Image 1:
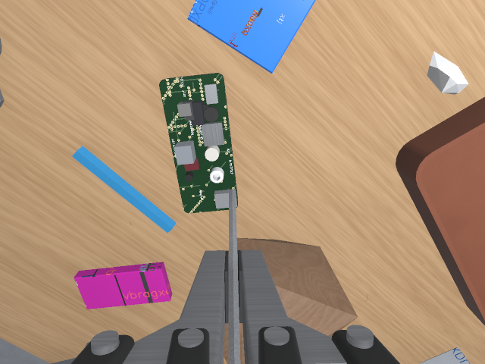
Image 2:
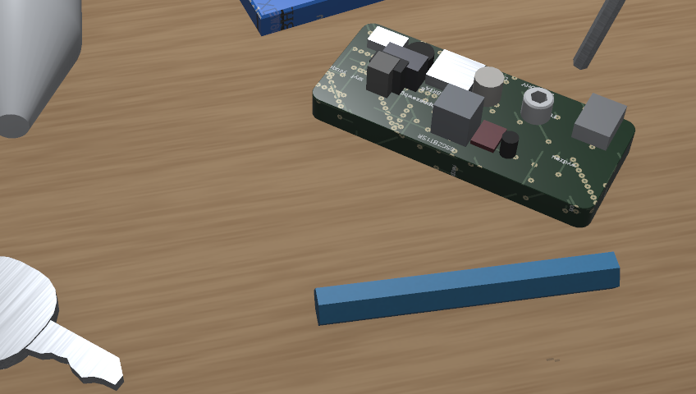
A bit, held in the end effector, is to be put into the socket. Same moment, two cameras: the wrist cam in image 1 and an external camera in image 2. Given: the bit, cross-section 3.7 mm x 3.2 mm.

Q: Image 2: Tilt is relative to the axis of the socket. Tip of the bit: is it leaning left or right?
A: Left.
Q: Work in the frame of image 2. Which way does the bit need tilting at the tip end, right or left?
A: Right
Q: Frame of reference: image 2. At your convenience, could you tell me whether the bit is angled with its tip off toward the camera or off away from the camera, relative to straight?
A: Away
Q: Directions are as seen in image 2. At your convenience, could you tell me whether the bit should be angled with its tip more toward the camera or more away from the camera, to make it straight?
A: Toward
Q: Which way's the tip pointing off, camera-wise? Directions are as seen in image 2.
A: Away from the camera.
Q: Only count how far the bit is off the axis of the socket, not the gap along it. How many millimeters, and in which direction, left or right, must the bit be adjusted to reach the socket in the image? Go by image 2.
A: 7.1 mm, left
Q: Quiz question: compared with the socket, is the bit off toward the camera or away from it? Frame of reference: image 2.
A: Away from it
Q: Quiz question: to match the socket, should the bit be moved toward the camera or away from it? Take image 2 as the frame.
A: Toward it
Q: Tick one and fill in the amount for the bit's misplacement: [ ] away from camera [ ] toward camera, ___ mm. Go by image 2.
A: Away from camera, 5.7 mm
